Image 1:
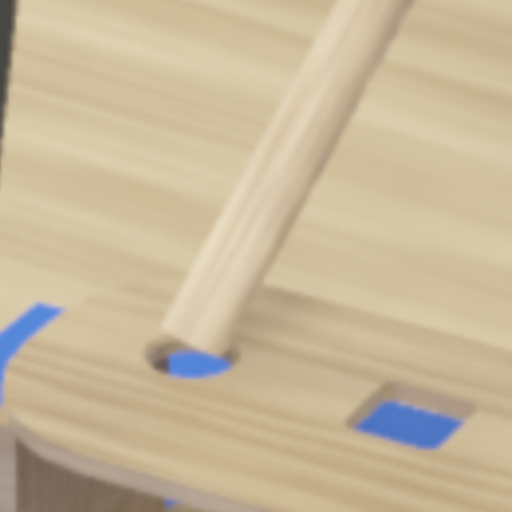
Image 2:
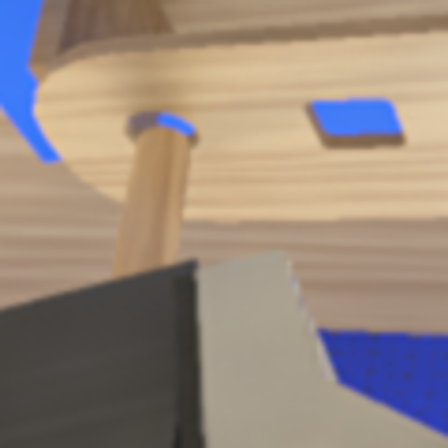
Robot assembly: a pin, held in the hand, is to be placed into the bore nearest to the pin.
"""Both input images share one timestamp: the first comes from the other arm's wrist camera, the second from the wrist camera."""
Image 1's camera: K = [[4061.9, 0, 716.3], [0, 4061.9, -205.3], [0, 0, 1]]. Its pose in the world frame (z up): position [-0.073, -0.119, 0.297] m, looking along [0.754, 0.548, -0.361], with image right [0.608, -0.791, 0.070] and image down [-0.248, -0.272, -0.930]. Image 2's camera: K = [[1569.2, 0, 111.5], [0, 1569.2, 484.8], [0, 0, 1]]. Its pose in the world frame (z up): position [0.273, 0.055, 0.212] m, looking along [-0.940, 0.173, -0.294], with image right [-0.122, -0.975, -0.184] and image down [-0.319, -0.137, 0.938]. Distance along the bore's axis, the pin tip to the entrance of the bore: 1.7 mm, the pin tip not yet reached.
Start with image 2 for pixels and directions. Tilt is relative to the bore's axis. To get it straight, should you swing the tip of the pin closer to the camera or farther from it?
closer
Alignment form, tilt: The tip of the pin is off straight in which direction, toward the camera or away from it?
The tip is off straight by 32.8° away from the camera.
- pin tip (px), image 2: (162, 151)
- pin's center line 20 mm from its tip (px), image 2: (145, 257)
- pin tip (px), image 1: (192, 340)
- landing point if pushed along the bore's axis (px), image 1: (191, 358)
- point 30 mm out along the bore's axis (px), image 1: (200, 16)
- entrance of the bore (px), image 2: (160, 133)
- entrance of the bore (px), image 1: (191, 354)
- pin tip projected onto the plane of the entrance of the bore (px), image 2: (165, 136)
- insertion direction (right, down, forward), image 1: [-0.07, 0.93, 0.36]
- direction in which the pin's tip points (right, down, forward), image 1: [-0.47, 0.88, -0.03]
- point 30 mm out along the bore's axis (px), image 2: (104, 414)
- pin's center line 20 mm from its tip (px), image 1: (310, 121)
